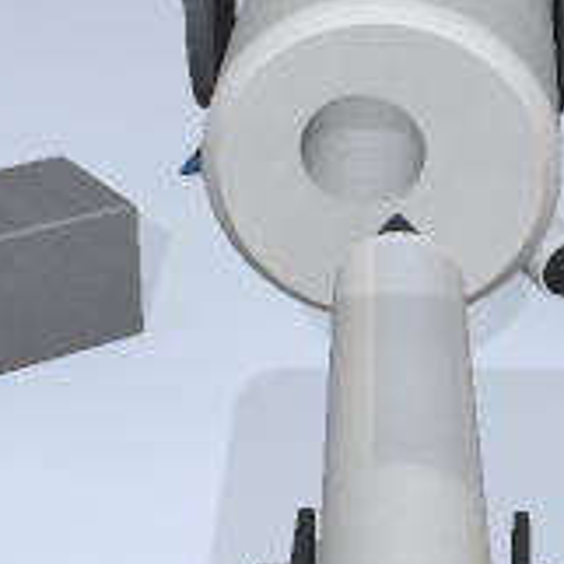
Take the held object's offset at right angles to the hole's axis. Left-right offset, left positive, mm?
-5 mm

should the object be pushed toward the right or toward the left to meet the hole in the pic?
toward the left

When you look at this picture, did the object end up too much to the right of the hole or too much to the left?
right

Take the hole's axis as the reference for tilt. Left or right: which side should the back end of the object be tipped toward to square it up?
Left

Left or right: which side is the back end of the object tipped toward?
Right

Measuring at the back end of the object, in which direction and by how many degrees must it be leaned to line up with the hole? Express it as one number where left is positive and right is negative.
+2°

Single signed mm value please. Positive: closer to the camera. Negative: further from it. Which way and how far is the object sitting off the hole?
-3

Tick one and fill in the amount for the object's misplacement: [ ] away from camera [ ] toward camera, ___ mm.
Away from camera, 3 mm

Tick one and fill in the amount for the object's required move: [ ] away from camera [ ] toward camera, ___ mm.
Toward camera, 3 mm

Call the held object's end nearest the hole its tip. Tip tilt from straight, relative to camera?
6° away from the camera.

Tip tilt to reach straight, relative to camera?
6° toward the camera.
